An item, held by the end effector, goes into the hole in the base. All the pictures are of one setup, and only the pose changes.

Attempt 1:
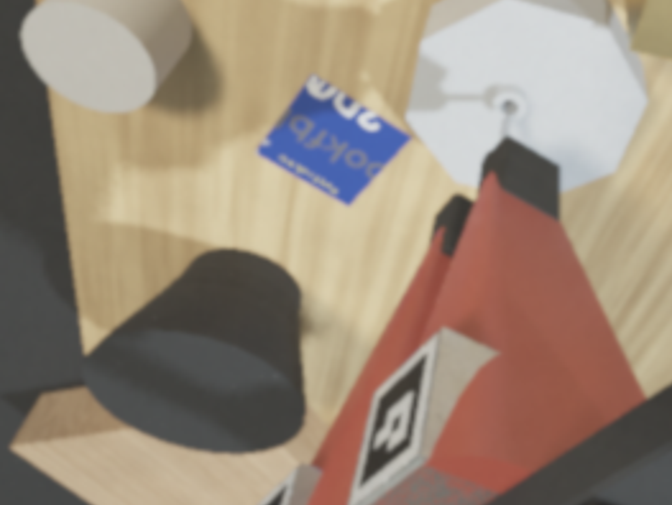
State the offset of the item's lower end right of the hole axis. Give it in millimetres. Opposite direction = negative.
-0.4
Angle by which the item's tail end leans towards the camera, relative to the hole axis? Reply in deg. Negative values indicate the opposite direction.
0.1
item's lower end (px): (506, 114)
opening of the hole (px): (509, 107)
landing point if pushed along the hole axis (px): (507, 106)
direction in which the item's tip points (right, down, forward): [0.05, -0.68, 0.73]
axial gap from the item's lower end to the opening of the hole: 3.2 mm

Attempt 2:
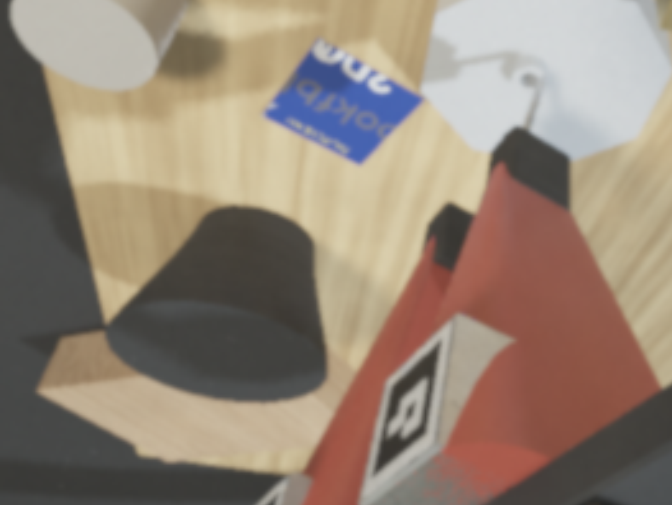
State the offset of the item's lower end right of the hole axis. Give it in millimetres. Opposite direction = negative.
3.4
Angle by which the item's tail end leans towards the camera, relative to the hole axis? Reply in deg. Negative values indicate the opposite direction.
-12.9
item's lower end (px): (544, 72)
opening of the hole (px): (529, 80)
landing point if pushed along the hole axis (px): (545, 62)
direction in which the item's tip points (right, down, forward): [0.27, -0.87, 0.42]
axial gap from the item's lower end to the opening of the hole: 3.3 mm

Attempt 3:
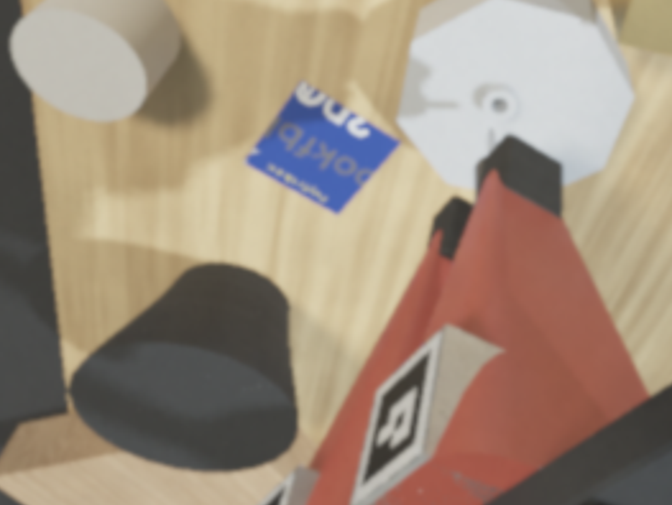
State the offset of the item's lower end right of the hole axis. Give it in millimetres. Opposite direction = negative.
-1.8
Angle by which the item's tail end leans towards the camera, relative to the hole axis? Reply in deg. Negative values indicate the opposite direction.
3.6
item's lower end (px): (490, 127)
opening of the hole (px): (499, 105)
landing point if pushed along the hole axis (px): (491, 113)
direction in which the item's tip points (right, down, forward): [-0.07, -0.60, 0.80]
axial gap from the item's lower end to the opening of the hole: 6.3 mm

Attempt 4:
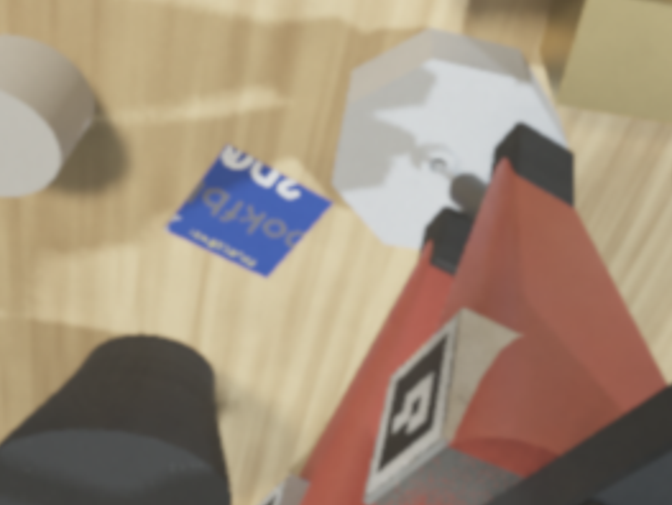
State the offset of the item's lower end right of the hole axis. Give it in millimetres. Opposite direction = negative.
-1.2
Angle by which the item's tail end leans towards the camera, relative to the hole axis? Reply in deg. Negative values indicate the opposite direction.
12.3
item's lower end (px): (432, 161)
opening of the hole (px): (438, 165)
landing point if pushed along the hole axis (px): (432, 161)
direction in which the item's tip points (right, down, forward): [-0.49, -0.39, 0.78]
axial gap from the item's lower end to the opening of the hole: 0.2 mm

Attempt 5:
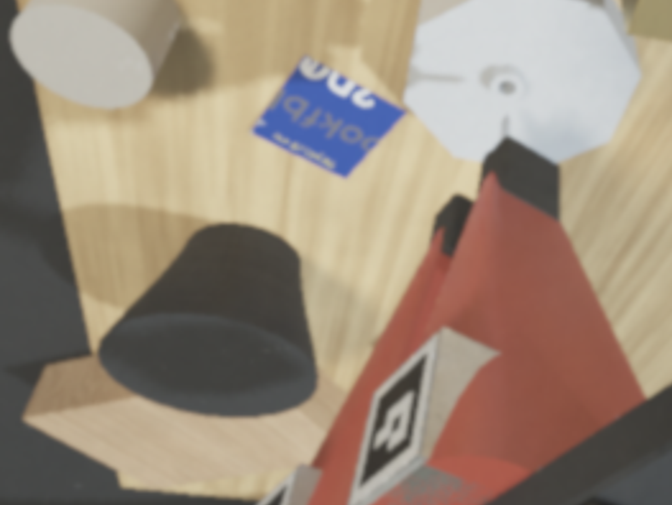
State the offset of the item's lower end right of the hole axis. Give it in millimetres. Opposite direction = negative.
0.0
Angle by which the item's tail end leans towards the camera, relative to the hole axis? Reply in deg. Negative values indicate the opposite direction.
6.2
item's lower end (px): (507, 114)
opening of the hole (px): (507, 87)
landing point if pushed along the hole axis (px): (507, 88)
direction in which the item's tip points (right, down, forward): [0.05, -0.68, 0.73]
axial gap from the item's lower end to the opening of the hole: 9.5 mm

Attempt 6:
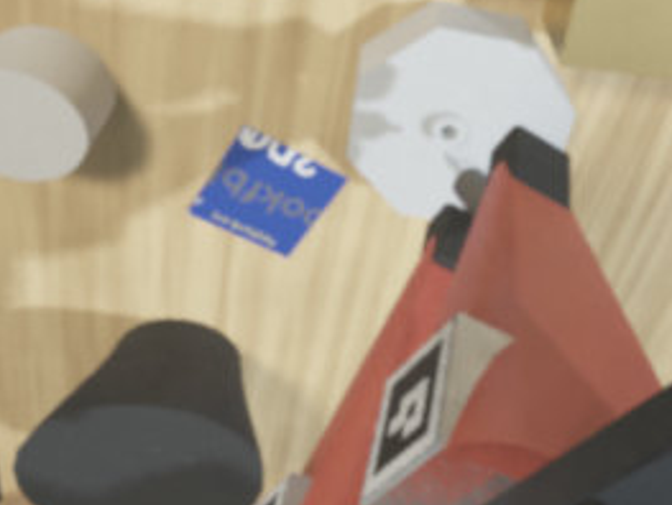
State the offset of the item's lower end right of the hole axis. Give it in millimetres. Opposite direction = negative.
-1.8
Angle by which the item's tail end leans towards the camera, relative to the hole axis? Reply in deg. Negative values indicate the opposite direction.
7.5
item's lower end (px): (443, 152)
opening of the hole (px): (449, 132)
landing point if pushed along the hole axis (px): (441, 133)
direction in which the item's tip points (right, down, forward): [-0.41, -0.45, 0.79]
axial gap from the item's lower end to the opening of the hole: 9.0 mm

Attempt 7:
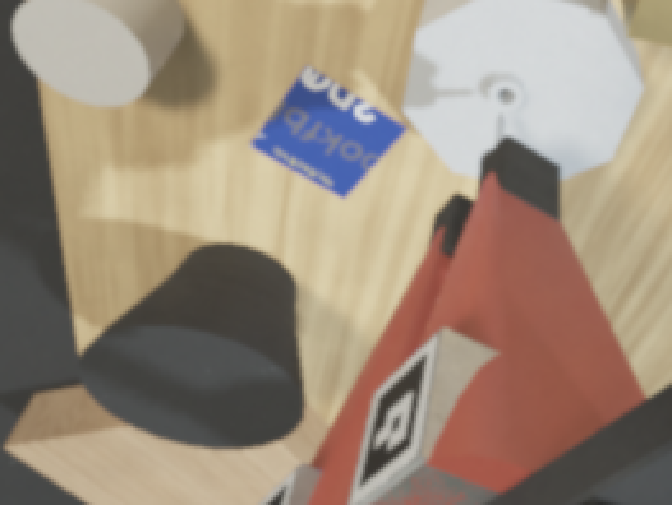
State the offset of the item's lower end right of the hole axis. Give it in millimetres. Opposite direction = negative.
-0.8
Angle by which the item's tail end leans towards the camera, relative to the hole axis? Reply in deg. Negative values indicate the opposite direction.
-0.3
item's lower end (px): (501, 112)
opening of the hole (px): (506, 96)
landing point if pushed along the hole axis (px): (502, 100)
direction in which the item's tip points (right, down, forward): [0.00, -0.69, 0.72]
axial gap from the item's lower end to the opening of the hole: 5.0 mm

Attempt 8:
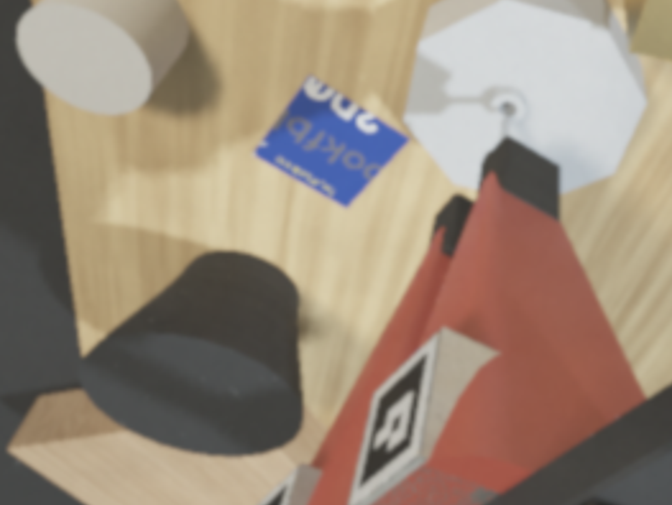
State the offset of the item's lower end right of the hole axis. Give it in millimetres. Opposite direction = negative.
0.0
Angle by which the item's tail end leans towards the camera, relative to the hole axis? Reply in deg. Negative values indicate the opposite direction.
0.0
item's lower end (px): (507, 114)
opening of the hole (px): (507, 109)
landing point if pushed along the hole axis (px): (507, 109)
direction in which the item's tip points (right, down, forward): [0.05, -0.68, 0.73]
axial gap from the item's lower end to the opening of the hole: 2.0 mm
